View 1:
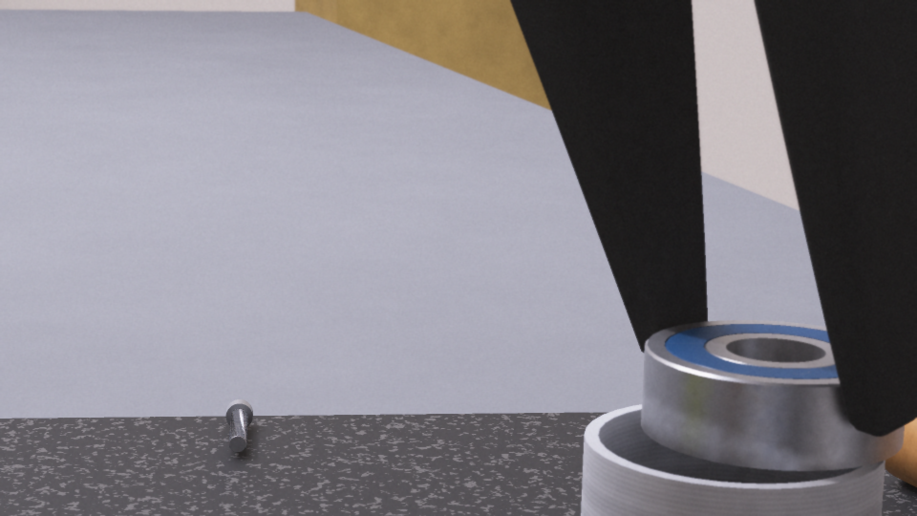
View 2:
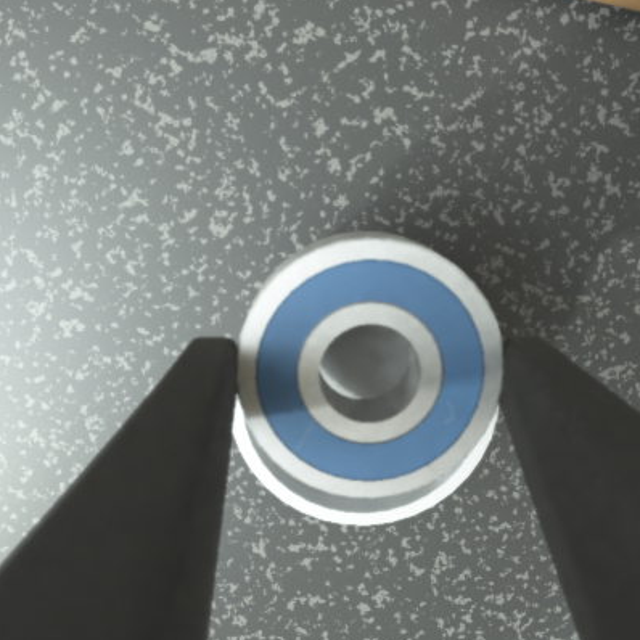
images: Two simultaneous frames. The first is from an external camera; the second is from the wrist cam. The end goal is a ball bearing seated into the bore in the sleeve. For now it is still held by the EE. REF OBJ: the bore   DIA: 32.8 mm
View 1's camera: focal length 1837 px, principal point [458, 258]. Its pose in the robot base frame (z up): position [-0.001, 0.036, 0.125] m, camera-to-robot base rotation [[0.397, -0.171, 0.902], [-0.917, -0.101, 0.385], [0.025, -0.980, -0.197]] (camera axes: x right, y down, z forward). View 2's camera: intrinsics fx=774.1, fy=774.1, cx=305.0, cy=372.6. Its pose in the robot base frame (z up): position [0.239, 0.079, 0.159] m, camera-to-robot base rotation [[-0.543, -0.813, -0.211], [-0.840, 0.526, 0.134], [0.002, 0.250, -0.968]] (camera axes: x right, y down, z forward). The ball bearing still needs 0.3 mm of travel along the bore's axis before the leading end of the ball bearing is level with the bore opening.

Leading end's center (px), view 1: [770, 430]
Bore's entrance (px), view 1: [733, 440]
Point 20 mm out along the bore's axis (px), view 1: [742, 279]
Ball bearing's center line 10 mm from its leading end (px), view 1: [775, 351]
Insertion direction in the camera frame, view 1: [-0.03, 0.98, 0.20]
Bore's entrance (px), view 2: [363, 400]
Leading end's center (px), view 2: [363, 354]
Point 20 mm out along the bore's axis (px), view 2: [377, 452]
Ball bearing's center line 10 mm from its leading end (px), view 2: [369, 373]
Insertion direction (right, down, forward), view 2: [0.00, -0.25, 0.97]
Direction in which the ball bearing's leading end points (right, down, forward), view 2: [0.00, -0.25, 0.97]
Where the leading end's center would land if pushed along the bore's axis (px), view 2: [363, 354]
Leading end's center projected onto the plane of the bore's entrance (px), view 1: [770, 433]

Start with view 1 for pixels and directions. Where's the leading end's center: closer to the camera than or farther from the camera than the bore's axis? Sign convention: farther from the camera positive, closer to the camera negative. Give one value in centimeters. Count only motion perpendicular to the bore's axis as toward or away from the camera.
0.45

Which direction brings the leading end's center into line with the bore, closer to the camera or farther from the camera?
Closer

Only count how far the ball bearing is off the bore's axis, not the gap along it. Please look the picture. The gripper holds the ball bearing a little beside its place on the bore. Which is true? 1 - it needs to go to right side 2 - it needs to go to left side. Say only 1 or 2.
2
